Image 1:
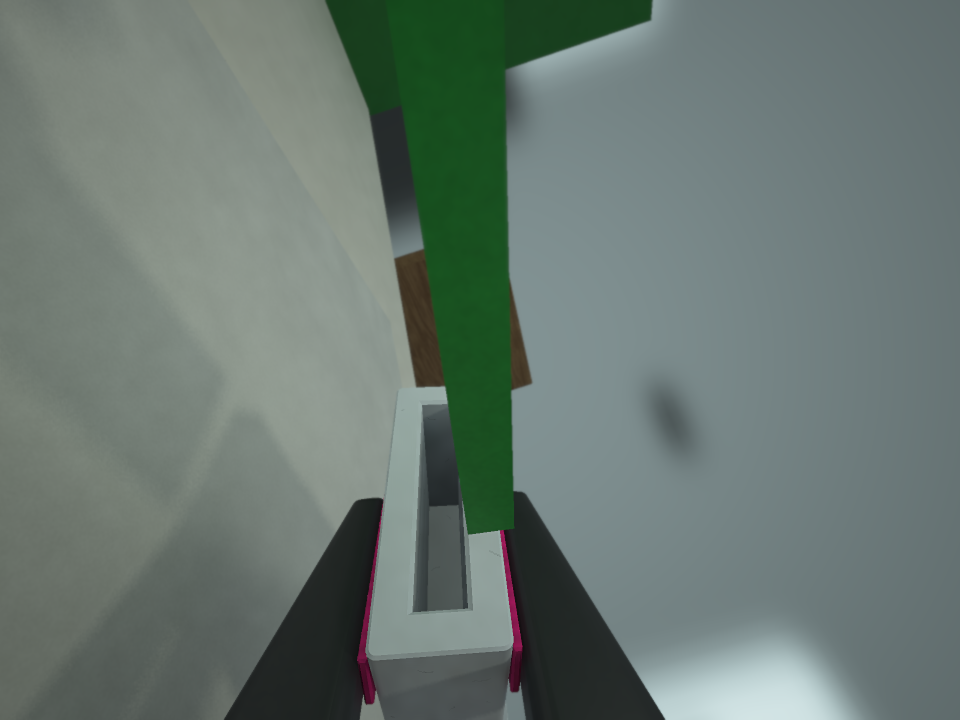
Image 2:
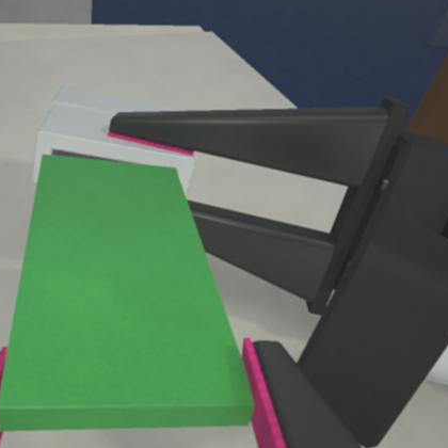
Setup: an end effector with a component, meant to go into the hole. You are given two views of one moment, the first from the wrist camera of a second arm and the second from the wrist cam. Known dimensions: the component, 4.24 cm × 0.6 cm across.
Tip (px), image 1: x=474, y=411
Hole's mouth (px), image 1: x=439, y=481
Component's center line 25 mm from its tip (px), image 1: x=461, y=278
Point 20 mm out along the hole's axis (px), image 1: x=435, y=394
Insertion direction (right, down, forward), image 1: [-0.02, 0.82, 0.57]
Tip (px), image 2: x=109, y=169
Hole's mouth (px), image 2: x=113, y=170
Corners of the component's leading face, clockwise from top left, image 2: x=42, y=153, x=175, y=167, x=172, y=183, x=41, y=170
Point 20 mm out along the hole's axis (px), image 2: x=111, y=193
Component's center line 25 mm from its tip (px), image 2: x=113, y=210
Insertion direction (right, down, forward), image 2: [-0.07, -0.43, 0.90]
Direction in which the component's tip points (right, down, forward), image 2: [-0.15, -0.52, 0.84]
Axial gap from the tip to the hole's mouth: 14.7 mm
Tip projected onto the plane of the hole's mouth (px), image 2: x=111, y=153
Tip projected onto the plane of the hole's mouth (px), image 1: x=473, y=472
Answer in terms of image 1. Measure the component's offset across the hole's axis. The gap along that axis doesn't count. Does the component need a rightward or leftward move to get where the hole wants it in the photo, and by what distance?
Leftward, 6.1 mm
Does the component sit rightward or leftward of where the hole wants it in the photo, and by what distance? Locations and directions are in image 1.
Rightward, 6.1 mm
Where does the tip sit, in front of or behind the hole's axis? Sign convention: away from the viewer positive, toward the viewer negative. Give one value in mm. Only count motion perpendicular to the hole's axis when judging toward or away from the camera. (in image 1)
1.9
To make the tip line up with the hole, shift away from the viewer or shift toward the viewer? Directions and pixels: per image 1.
Toward
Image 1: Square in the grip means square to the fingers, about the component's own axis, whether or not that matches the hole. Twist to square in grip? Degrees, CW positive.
-9.4°
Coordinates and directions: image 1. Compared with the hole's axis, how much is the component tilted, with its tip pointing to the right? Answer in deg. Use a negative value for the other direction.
4.8
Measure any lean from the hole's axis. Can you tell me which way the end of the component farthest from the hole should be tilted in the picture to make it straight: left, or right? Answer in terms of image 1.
Right
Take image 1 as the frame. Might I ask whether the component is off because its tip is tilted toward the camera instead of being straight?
No
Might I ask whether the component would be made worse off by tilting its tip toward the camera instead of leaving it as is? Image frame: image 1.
No
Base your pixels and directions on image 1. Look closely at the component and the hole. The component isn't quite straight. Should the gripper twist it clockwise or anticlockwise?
clockwise
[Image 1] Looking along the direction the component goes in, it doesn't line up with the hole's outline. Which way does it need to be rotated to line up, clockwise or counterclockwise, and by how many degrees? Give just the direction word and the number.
clockwise 1.9
